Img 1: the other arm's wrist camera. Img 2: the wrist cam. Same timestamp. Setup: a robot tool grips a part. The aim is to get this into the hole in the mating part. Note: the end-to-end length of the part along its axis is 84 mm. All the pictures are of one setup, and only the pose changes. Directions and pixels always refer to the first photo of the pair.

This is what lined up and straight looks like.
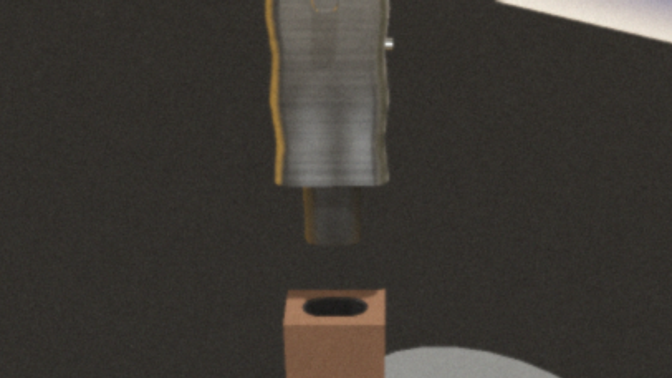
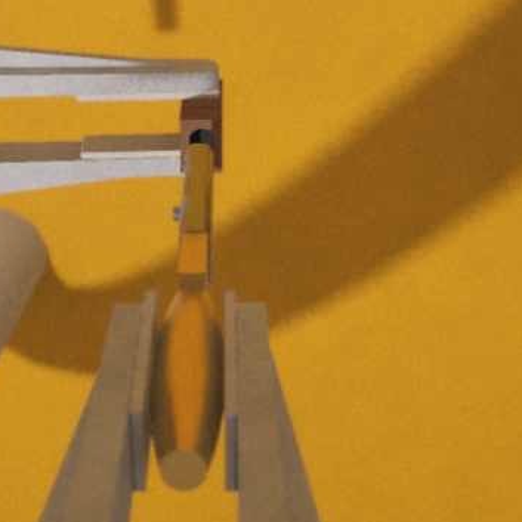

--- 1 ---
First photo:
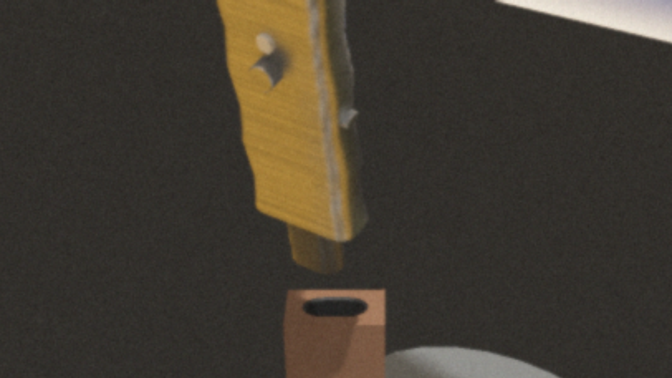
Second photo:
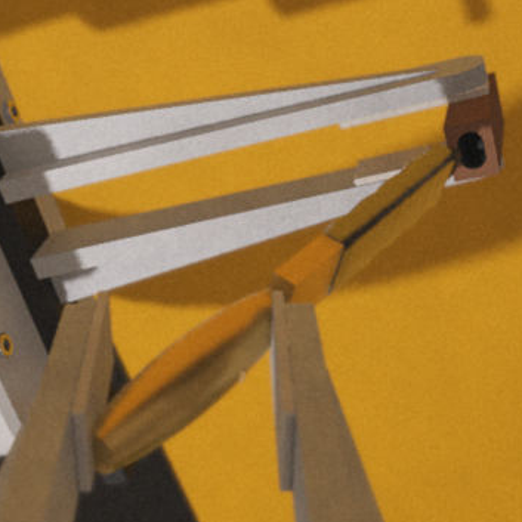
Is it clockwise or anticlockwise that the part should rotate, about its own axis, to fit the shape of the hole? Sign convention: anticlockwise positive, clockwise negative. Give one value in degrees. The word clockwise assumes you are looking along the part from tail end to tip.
32

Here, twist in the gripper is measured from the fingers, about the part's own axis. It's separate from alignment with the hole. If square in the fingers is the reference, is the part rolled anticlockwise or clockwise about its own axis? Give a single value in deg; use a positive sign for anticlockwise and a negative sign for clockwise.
-13

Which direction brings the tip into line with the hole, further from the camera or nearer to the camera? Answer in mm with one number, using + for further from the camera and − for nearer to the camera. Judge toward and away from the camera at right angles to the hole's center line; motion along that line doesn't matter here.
2.7
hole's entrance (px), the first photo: (335, 306)
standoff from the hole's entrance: 6.2 mm

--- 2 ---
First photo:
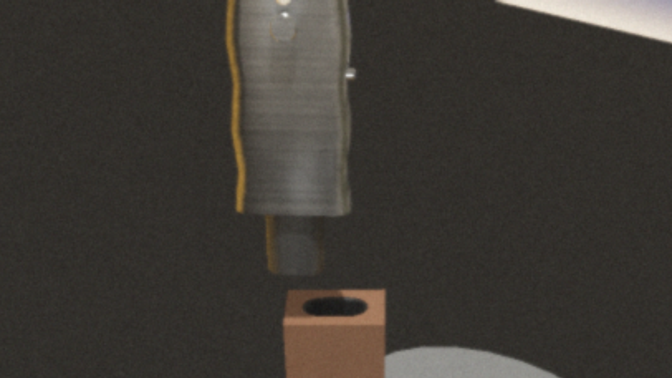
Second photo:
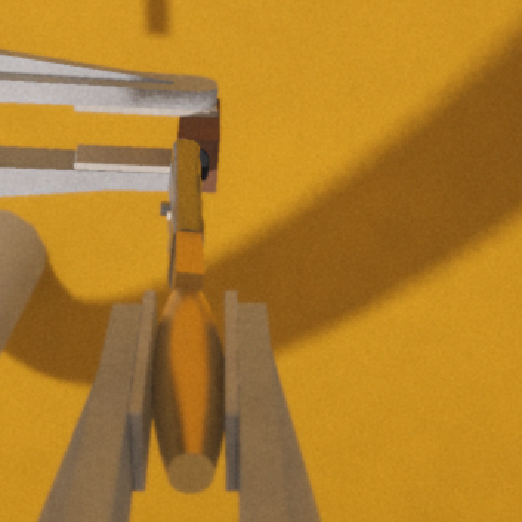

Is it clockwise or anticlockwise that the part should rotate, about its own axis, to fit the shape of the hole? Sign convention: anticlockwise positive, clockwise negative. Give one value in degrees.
3

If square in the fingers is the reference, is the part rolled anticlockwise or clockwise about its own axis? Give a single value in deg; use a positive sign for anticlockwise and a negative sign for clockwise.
-7

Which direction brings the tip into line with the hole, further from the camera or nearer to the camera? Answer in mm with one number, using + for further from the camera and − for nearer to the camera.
2.1
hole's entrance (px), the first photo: (335, 306)
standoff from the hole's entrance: 5.1 mm

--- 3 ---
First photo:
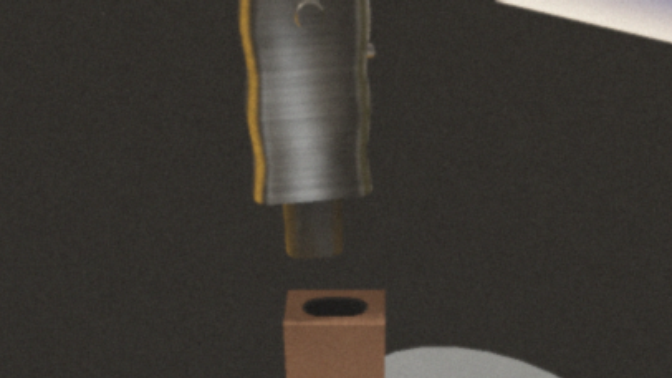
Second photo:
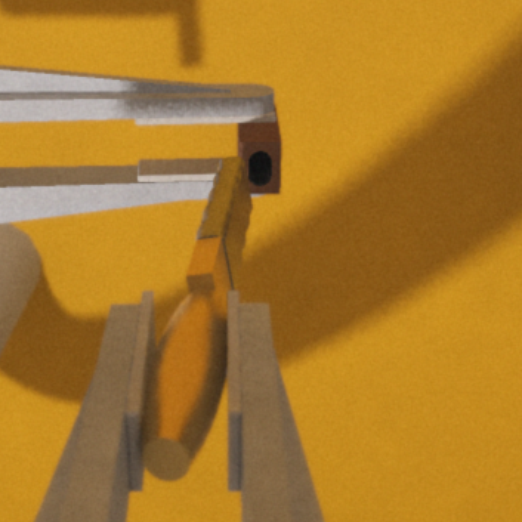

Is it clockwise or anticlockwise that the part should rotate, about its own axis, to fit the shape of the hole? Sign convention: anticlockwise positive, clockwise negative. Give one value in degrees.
-10

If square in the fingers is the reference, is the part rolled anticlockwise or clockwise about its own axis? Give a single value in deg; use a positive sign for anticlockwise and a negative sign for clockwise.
10

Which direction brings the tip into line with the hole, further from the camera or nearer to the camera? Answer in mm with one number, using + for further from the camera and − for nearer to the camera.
3.8
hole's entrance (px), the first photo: (335, 306)
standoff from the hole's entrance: 7.6 mm

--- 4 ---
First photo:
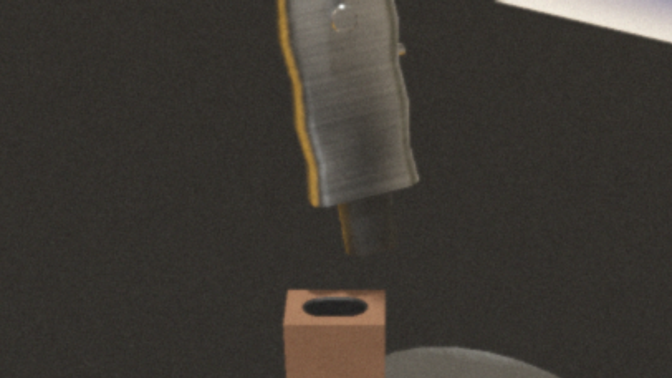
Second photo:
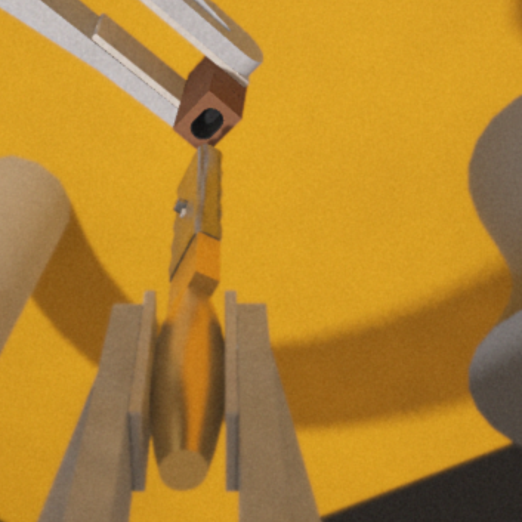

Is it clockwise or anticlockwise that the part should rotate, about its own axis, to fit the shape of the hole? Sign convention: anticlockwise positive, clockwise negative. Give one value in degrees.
-15

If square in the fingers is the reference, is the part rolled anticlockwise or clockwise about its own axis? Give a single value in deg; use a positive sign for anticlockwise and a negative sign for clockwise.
-27

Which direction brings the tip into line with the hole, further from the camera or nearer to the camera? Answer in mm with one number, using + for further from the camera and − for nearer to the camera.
-2.3
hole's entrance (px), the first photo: (335, 306)
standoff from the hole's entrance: 5.1 mm

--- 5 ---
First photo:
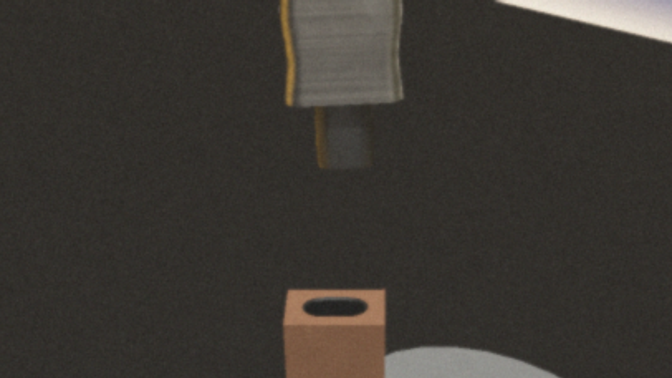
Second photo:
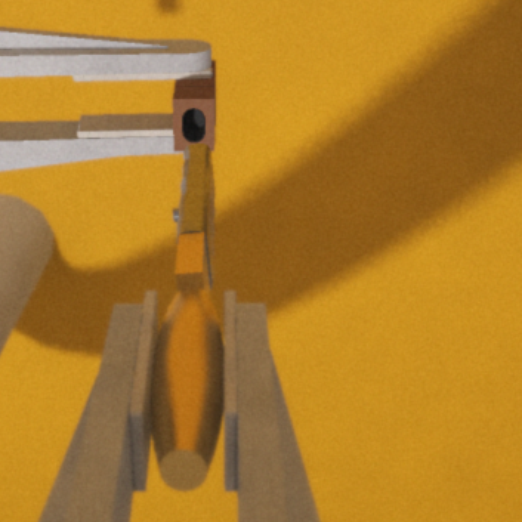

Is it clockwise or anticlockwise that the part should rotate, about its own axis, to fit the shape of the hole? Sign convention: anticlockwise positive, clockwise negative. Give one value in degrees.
-5

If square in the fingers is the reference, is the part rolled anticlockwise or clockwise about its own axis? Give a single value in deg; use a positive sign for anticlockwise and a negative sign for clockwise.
5

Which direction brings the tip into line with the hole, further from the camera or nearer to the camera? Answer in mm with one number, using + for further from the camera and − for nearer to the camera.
-1.5
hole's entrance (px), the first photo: (335, 306)
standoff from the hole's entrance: 13.6 mm
